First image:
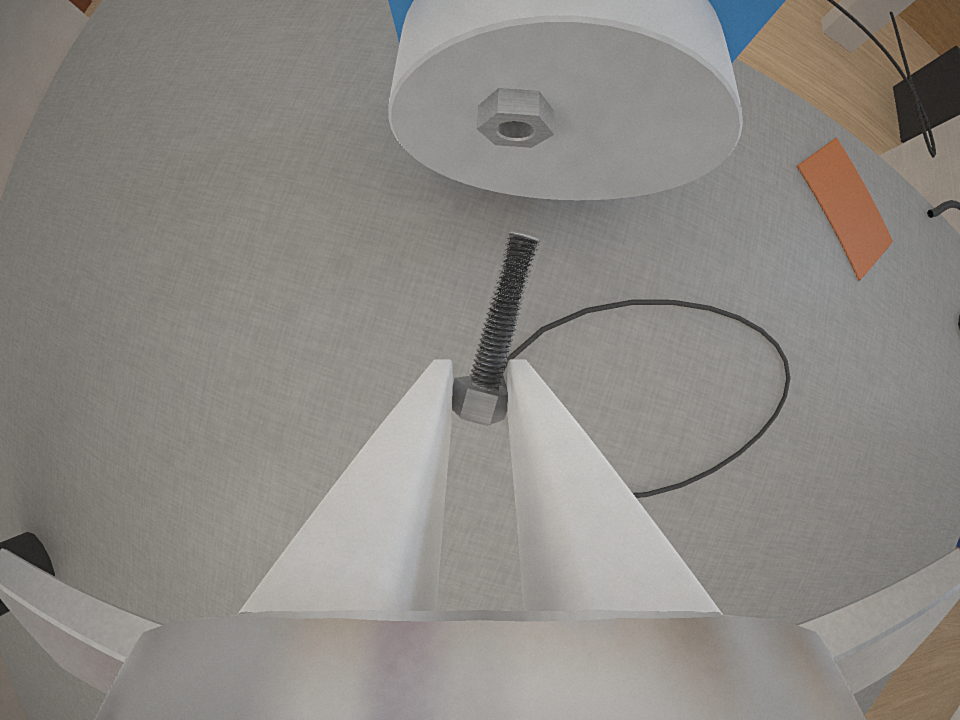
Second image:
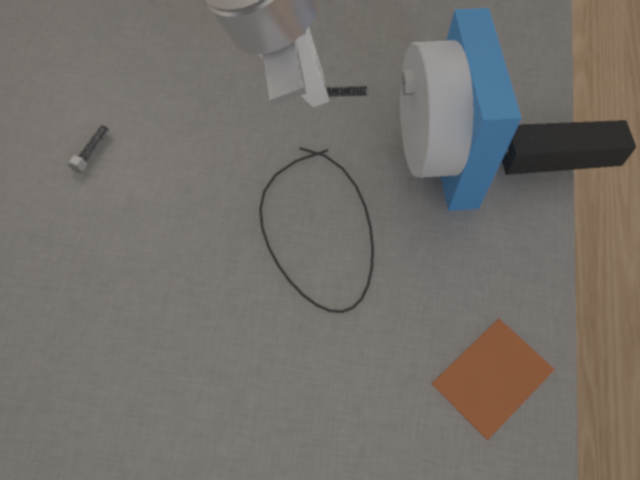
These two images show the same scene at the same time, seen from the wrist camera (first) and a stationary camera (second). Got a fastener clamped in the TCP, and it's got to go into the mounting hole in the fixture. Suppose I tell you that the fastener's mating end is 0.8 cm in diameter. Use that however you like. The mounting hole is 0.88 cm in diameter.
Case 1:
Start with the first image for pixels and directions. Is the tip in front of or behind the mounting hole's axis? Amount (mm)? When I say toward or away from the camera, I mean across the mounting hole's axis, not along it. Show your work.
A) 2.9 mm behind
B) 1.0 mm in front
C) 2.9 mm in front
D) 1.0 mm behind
The first image: tip at (524, 235), mounting hole at (515, 131)
The second image: tip at (368, 90), mounting hole at (403, 83)
Let g be the gap along the axis, d the offset away from the first image's camera, and s the offset to the right in the first image
s ≈ 3.0 mm
In the first image it looks 24.1 mm out along the axis: 0.86 g + 0.5 d - 0.01 s = 24.1
In the second image it looks 4.2 mm across the axis (down is positive): 0.71 d + 0.71 s = 4.2
Solving: g = 26.4 mm, d = 2.9 mm
=> A

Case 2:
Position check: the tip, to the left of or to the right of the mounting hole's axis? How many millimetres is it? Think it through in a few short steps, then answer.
Tip at (524, 235), mounting hole at (515, 131)
Gap along the axis ≈ 26.1 mm
Pushed straight in, it lands at (527, 137)
Its miss has a component of 12.4 px to the right
Scale that way ≈ 4.1 px/mm
Offset = 12.4 / 4.1 = 3.0 mm
=> right, 3.0 mm

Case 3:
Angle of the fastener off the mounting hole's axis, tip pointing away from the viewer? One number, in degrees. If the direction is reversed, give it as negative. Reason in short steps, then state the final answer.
If it were straight, the fastener would be seen about 74° from end-on
It's seen about 84° from end-on
Its back end leans 84 - 74 = 10° away from the viewer, so its tip points toward the viewer
=> -10

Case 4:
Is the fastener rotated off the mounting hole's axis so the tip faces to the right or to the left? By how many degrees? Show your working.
Tip at (524, 235)
30 mm back along its center line: (491, 358)
If it were straight, that would be at (518, 365)
The difference has a component of 28.2 px to the left
At about 4.32 px/mm, that's 28.2 / 4.32 = 6.5 mm
Its back end leans asin(6.5 / 30) = 13° that way, so its tip points to the right
=> right, 13°

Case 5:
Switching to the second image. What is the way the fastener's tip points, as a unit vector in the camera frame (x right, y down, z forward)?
[0.98, 0.02, -0.20]

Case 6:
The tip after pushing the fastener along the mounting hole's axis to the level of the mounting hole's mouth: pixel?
(403, 89)
